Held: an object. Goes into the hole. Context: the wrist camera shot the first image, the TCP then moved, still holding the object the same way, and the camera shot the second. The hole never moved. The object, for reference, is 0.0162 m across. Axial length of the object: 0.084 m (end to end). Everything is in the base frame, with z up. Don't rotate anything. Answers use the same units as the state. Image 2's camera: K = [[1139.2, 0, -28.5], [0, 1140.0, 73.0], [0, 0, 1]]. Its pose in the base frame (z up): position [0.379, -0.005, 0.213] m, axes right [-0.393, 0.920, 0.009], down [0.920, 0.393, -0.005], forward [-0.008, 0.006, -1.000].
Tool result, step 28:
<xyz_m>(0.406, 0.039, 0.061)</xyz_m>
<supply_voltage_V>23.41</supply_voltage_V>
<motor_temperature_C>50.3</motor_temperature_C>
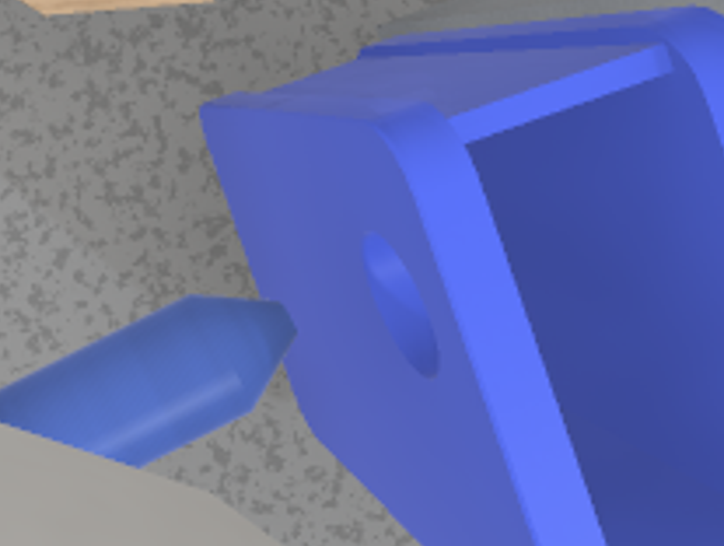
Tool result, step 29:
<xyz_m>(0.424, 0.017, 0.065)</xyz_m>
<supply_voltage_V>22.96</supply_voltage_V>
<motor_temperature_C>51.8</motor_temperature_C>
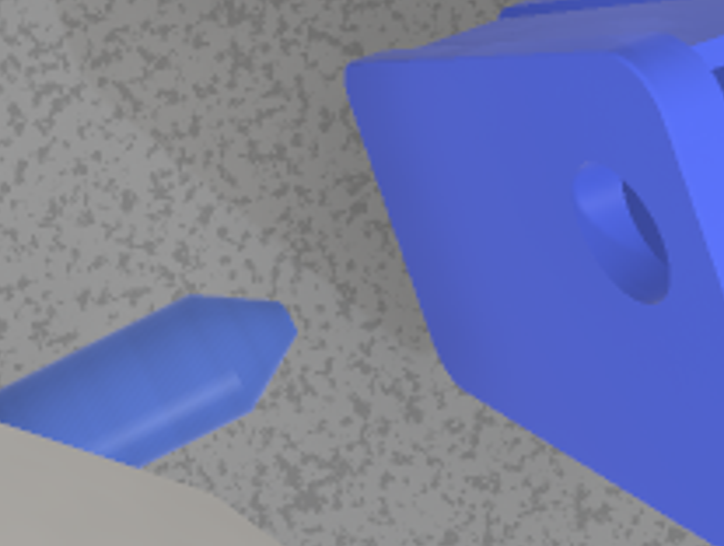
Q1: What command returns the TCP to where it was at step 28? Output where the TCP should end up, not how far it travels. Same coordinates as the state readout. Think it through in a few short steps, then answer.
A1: Now at (0.424, 0.017, 0.065)
Move by (-0.018, 0.022, -0.004)
x: 0.424 - 0.018 = 0.406
y: 0.017 + 0.022 = 0.039
z: 0.065 - 0.004 = 0.061
So: (0.406, 0.039, 0.061)
